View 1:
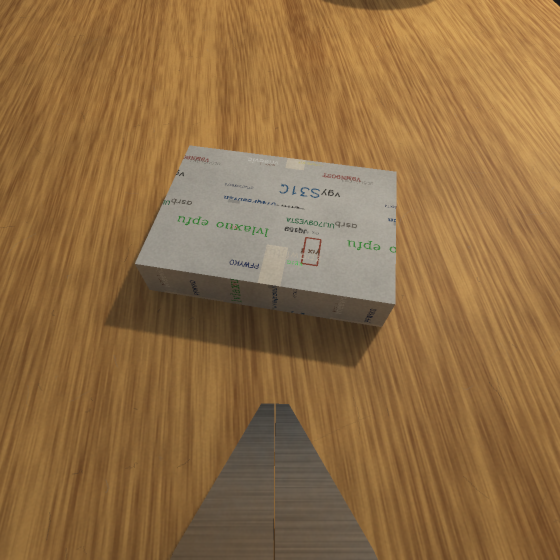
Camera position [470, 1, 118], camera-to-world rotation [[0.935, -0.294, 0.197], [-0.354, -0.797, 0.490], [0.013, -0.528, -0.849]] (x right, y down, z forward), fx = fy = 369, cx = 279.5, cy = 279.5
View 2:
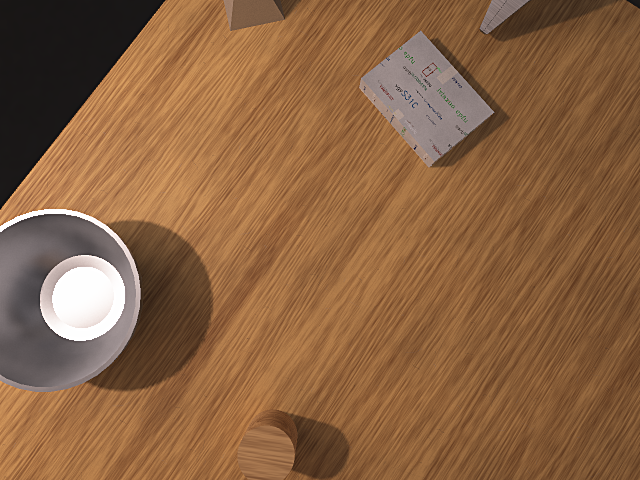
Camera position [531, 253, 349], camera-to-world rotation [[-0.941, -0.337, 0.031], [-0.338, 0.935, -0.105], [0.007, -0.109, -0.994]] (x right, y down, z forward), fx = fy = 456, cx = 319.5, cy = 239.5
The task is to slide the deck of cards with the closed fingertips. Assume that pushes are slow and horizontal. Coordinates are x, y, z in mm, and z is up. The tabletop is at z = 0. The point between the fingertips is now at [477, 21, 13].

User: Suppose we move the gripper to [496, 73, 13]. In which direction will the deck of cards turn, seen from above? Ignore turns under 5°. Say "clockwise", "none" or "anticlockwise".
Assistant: none

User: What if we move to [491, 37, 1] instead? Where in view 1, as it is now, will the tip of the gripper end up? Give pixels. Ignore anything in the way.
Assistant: [297, 362]

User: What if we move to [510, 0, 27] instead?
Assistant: [442, 439]
